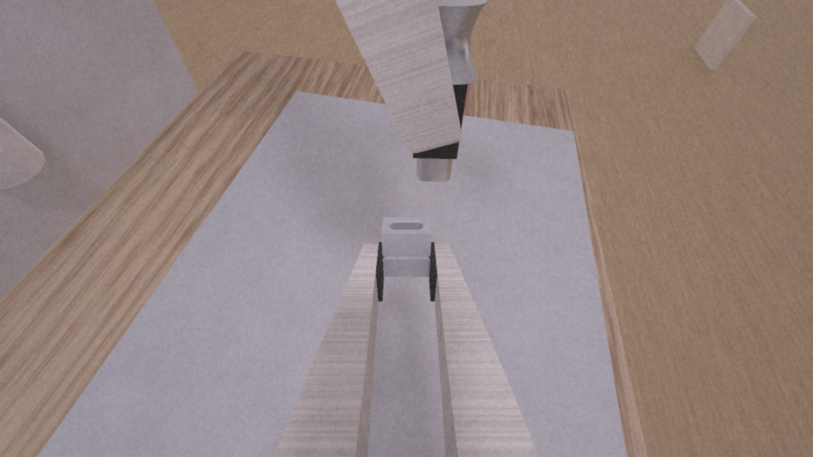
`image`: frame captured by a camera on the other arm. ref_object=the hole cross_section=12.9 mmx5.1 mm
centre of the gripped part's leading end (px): (433, 177)
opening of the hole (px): (406, 224)
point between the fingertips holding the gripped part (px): (436, 134)
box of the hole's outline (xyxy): [390, 221, 422, 228]
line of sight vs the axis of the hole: 55.1 deg
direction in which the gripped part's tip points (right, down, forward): [0.02, 0.72, 0.70]
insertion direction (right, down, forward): [0.00, 0.81, 0.58]
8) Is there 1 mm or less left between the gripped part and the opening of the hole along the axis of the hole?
no
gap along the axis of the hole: 18.0 mm
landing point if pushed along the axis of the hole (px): (431, 218)
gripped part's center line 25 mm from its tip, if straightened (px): (437, 109)
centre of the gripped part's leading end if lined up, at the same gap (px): (406, 184)
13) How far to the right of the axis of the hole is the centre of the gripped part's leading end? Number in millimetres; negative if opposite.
+10.0
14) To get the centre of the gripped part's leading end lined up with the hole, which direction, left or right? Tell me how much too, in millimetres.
10.0 mm left
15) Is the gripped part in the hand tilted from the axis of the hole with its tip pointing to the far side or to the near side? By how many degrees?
8.8 deg to the far side
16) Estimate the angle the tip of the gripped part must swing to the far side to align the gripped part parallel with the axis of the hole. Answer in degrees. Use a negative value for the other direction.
-8.8
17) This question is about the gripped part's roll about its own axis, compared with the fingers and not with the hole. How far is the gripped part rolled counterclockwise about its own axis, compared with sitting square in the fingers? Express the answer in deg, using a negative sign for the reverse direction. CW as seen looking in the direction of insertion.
0.0
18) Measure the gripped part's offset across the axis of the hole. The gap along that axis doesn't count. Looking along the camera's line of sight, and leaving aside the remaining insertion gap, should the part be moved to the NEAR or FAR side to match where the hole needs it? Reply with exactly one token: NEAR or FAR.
NEAR
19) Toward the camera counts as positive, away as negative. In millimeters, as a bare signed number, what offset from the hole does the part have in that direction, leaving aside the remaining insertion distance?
-5.3
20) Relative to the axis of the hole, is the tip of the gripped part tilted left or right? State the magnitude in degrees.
0.7 deg right
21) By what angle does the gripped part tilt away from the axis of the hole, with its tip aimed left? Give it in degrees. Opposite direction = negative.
-0.7
